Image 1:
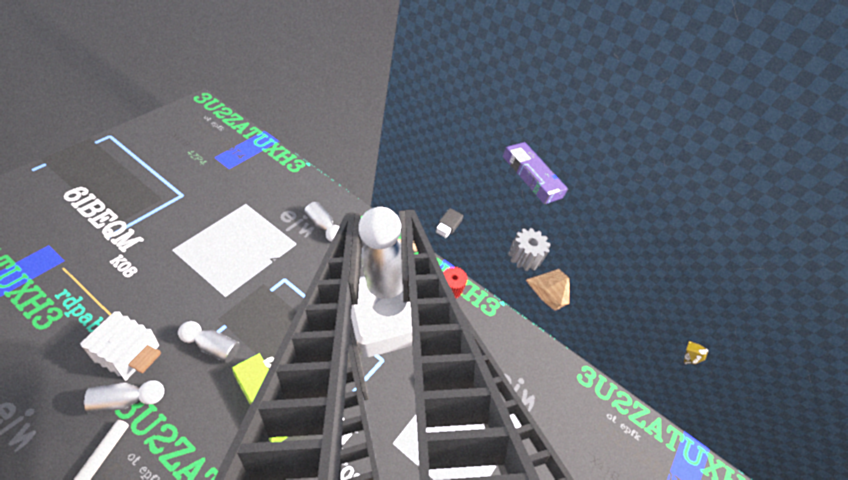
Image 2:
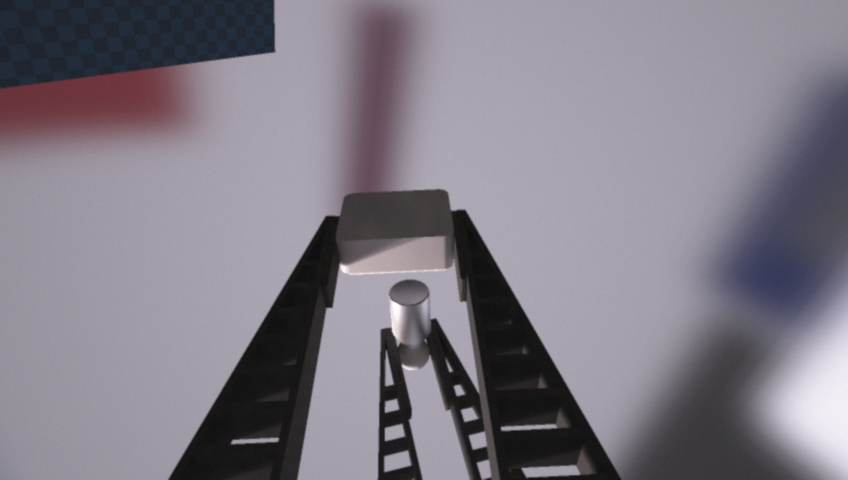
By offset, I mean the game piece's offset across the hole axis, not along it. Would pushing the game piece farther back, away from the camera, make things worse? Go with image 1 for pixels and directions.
No

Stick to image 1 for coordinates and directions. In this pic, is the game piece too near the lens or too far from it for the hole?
Too near

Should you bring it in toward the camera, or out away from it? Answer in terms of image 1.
Out away from it
